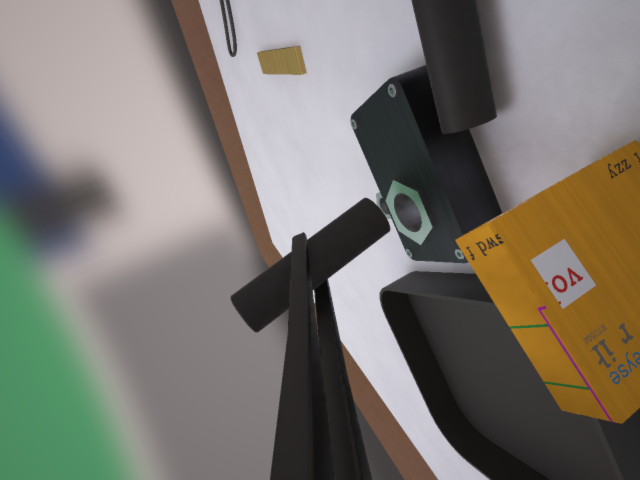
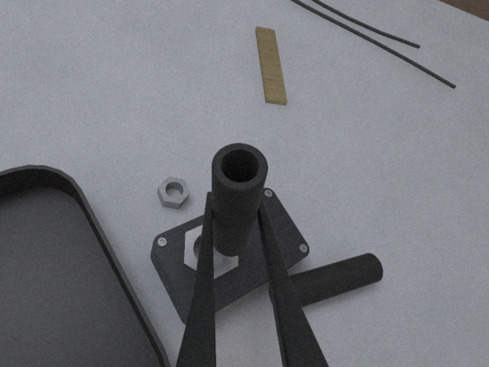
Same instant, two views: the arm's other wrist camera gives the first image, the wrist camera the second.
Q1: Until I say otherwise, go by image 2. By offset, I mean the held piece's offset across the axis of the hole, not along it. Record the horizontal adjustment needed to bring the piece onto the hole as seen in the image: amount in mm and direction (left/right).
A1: 7.3 mm left

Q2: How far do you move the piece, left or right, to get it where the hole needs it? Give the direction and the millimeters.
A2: 7.3 mm left

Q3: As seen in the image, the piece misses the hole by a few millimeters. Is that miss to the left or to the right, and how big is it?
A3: To the right, 7.3 mm

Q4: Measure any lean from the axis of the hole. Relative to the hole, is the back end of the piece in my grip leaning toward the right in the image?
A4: No

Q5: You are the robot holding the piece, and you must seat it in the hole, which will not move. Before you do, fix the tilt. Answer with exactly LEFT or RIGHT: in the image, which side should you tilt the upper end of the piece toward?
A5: RIGHT
